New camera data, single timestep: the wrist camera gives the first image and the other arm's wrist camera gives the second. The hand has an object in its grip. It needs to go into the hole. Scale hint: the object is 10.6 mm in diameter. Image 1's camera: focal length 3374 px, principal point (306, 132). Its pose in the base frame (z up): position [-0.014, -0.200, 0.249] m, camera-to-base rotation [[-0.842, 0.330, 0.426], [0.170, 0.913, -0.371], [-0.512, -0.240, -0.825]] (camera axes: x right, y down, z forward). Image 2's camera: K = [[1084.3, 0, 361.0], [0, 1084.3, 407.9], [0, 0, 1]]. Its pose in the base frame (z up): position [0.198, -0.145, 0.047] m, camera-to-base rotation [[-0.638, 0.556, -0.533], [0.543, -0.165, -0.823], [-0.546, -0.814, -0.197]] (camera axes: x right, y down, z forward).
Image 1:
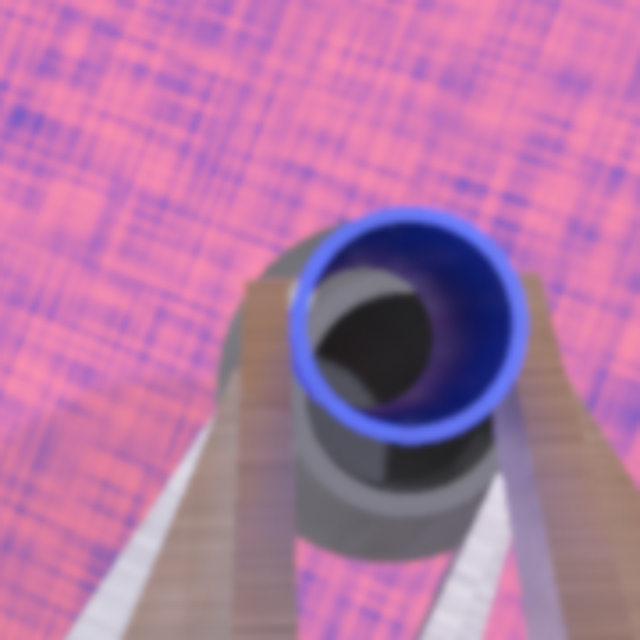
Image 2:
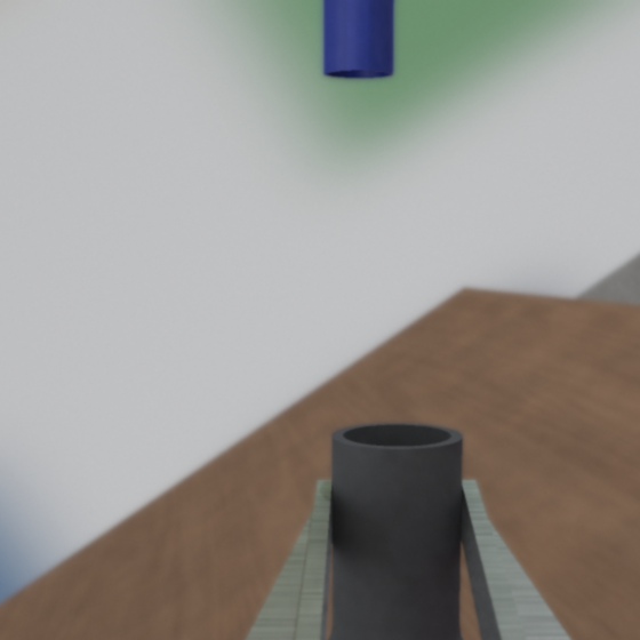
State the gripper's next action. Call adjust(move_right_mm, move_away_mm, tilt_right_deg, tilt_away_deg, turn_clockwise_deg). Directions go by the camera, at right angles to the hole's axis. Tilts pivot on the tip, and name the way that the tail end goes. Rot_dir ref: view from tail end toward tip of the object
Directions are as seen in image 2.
adjust(6.1, -1.6, 0, 0, 0)
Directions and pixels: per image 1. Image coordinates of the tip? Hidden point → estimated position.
(364, 338)
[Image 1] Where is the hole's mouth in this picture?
(406, 392)
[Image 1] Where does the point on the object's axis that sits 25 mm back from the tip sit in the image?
(375, 334)
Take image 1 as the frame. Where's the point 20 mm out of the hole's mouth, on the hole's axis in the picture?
(415, 394)
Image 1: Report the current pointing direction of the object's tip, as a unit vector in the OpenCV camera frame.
[-0.01, 0.07, 1.00]
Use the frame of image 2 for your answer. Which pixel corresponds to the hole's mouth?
(397, 435)
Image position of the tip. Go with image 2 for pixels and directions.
(358, 74)
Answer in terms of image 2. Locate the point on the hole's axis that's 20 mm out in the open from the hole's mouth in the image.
(397, 307)
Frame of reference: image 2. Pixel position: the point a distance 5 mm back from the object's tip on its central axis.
(358, 39)
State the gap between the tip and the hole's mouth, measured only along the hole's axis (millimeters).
54.7
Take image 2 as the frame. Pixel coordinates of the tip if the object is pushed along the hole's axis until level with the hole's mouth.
(358, 432)
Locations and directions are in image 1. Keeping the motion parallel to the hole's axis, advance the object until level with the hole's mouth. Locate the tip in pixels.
(349, 344)
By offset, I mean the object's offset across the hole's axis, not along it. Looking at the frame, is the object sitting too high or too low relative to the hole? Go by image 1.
Too high
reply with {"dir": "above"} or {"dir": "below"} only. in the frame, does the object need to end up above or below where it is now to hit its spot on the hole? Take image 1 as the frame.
{"dir": "below"}
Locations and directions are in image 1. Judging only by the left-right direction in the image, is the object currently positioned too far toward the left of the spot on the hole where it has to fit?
Yes
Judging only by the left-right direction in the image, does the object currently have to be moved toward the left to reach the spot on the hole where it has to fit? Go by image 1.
No
